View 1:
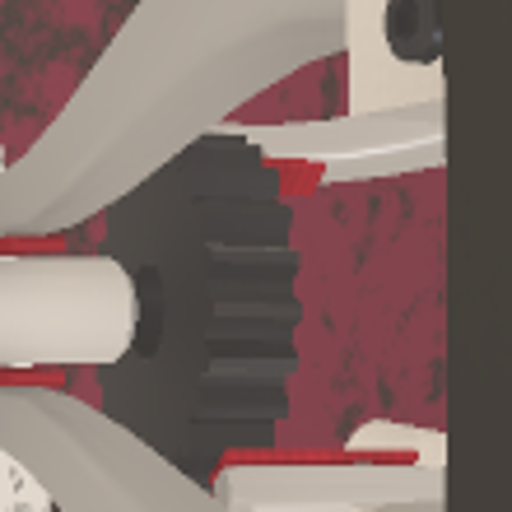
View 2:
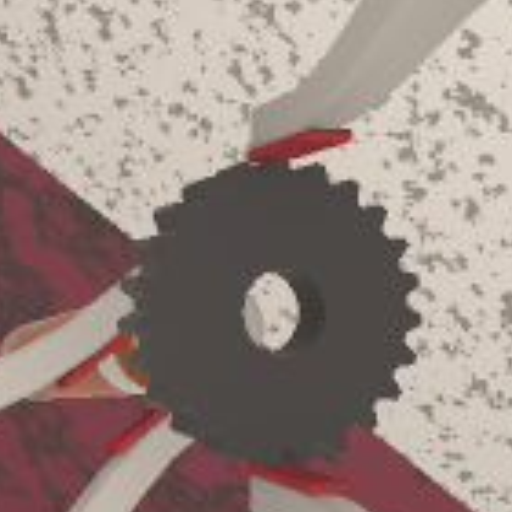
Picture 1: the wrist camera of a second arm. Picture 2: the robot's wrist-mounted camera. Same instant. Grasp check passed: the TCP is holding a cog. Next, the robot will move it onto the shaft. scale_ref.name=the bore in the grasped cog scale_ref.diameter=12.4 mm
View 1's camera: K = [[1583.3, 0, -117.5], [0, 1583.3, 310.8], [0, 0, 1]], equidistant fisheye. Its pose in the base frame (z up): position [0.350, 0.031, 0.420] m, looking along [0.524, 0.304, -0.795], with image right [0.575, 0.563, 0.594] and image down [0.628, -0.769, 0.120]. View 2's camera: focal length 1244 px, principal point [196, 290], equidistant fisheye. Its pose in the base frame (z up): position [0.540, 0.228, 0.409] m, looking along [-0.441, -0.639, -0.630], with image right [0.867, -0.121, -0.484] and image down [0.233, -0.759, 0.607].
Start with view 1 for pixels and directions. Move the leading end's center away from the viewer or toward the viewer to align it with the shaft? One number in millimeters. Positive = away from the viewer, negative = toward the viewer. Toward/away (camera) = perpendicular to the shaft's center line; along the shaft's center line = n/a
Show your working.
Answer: View 1: leading end at [146, 311], shaft at [120, 310]
View 2: leading end at [259, 312], shaft at [231, 326]
Let g be the gap along the axis, d the offset away from view 1's camera, and s the offset downward in view 1
s ≈ 0.1 mm
In view 1 it looks 3.2 mm out along the axis: 0.91 g - 0.41 d = 3.2
In view 2 it looks 4.4 mm out along the axis: 0.38 g + 0.82 d + 0.43 s = 4.4
Solving: g = 4.9 mm, d = 3.0 mm
=> -3.0
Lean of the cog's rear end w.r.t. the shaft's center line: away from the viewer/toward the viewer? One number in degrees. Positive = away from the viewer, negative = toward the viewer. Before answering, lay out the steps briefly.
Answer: Leading end at [146, 311]
10 mm back along its center line: [223, 313]
If it were straight, that would be at [220, 311]
The difference has a component of 3.6 px toward the viewer
At about 3.78 px/mm, that's 3.6 / 3.78 = 1.0 mm
Its rear end leans asin(1.0 / 10) = 6° that way, so its leading end points away from the viewer
=> -6
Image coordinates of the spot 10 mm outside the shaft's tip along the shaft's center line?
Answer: [196, 310]
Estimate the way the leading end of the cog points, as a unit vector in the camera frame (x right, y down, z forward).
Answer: [-0.98, -0.02, -0.17]
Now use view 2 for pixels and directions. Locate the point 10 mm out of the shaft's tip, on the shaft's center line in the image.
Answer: [258, 322]
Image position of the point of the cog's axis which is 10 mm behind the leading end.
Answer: [283, 312]
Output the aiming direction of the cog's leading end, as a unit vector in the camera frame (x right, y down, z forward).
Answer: [-0.29, 0.02, 0.96]
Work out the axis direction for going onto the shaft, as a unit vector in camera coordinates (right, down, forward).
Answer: [-0.35, 0.09, 0.93]
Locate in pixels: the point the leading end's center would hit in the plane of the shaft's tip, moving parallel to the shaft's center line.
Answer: [246, 315]
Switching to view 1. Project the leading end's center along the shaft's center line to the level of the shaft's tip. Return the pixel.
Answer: [109, 311]
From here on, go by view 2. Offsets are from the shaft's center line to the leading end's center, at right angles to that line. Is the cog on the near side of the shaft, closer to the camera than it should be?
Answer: No
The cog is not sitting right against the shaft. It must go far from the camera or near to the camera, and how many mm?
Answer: Near to the camera, by 2.8 mm.
